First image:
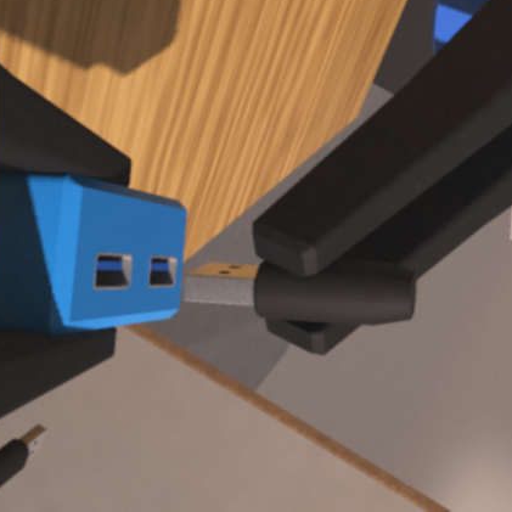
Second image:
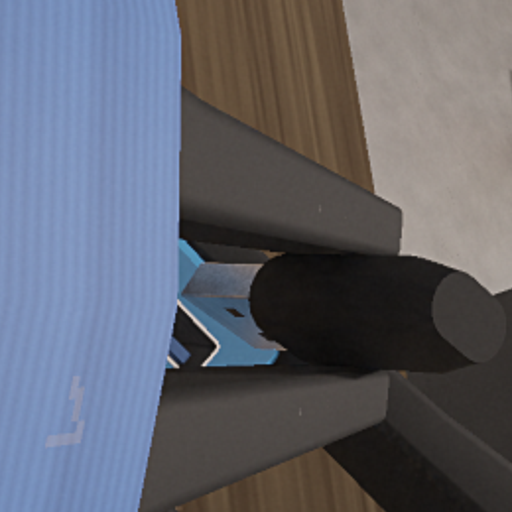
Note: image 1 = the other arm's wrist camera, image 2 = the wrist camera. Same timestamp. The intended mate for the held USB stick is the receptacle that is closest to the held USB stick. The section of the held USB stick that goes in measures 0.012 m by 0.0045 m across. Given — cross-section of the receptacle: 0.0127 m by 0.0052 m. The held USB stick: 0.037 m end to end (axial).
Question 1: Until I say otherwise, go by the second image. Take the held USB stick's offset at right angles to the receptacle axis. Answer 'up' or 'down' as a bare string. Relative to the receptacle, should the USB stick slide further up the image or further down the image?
down
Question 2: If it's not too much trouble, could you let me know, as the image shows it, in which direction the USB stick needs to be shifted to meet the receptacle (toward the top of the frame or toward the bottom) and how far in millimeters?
Toward the bottom of the frame, 3 mm
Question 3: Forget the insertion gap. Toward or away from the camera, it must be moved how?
Away from the camera
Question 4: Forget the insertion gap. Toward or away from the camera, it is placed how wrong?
Too much toward the camera
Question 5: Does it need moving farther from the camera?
Yes.
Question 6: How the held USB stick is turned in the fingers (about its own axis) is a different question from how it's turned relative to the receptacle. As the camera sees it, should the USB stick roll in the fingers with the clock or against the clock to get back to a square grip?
against the clock
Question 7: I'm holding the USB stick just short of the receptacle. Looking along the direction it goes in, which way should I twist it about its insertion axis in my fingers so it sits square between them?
Counterclockwise
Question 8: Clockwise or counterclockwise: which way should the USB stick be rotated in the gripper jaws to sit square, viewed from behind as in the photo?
Counterclockwise
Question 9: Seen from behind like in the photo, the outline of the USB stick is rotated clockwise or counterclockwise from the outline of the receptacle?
counterclockwise
